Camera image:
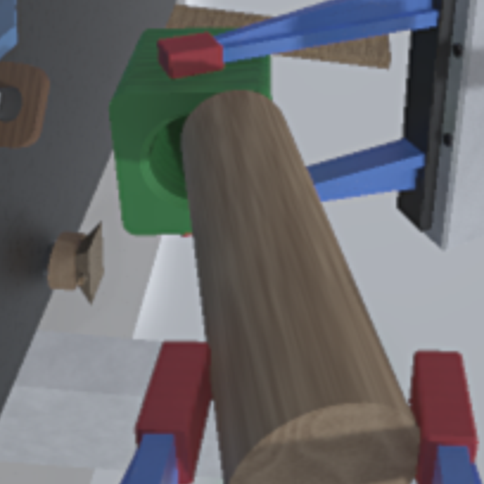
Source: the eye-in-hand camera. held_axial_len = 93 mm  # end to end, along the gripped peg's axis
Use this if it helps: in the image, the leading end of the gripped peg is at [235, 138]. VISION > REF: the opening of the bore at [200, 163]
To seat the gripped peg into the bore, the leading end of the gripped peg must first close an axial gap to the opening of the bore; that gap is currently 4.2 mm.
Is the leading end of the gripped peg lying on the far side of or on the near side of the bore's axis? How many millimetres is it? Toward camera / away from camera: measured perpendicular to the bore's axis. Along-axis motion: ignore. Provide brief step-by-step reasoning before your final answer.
Leading end at [235, 138], bore at [200, 163]
Gap along the axis ≈ 4.2 mm
Pushed straight in, it lands at [236, 129]
Its miss has a component of 36.2 px to the near side
Scale that way ≈ 3.2 px/mm
Offset = 36.2 / 3.2 = 11.3 mm
Answer: Near side, 11.3 mm

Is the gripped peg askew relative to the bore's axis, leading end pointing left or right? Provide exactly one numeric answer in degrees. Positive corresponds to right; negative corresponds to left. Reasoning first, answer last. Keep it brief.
Leading end at [235, 138]
50 mm back along its center line: [270, 265]
If it were straight, that would be at [225, 271]
The difference has a component of 43.7 px right
At about 5.19 px/mm, that's 43.7 / 5.19 = 8.4 mm
Its tail end leans asin(8.4 / 50) = 10° that way, so its leading end points left
Answer: -10

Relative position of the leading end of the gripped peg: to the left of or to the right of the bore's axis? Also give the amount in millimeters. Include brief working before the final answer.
Leading end at [235, 138], bore at [200, 163]
Gap along the axis ≈ 4.2 mm
Pushed straight in, it lands at [236, 129]
Its miss has a component of 31.6 px right
Scale that way ≈ 3.76 px/mm
Offset = 31.6 / 3.76 = 8.4 mm
Answer: Right, 8.4 mm

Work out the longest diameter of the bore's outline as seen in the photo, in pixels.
105 px

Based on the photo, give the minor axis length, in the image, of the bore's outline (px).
87 px

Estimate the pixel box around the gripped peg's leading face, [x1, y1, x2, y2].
[181, 90, 287, 183]

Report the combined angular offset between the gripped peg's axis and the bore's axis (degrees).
10°
